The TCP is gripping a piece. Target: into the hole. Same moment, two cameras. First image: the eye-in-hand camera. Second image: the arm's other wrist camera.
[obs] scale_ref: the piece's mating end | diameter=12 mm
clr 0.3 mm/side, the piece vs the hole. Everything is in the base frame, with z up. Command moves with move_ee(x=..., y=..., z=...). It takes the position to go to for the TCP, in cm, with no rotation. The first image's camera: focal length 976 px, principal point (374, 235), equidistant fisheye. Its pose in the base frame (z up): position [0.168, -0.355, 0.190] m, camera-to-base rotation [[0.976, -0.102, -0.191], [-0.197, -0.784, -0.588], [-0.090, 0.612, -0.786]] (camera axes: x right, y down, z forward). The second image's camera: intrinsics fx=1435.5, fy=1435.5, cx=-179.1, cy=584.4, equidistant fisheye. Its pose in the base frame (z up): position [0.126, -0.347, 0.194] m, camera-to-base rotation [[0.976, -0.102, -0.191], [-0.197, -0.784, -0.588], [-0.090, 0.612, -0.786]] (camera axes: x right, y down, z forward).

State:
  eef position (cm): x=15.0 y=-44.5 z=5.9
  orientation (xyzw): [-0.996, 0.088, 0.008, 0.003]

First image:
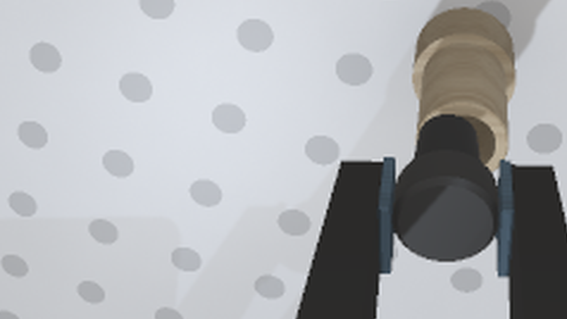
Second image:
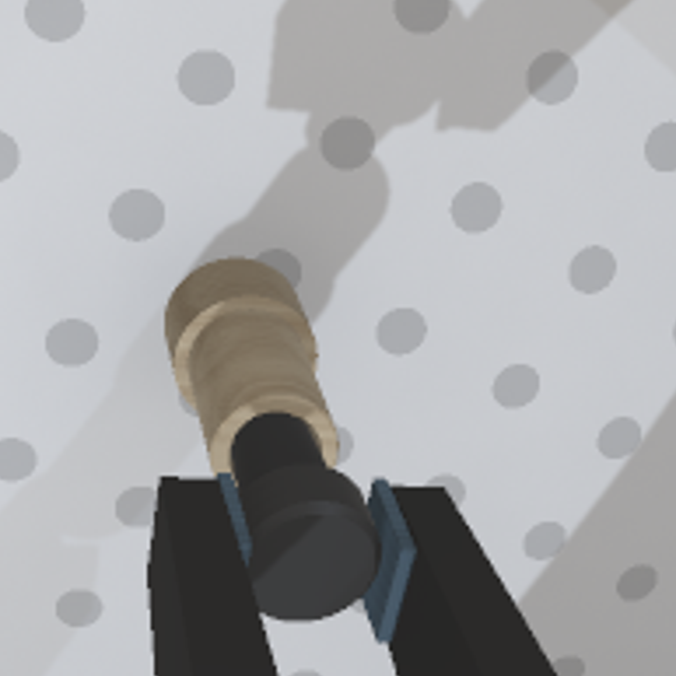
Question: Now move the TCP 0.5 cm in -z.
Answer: move_ee(x=15.0, y=-44.5, z=5.4)
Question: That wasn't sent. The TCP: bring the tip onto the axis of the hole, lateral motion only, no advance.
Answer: move_ee(x=15.2, y=-45.1, z=5.9)
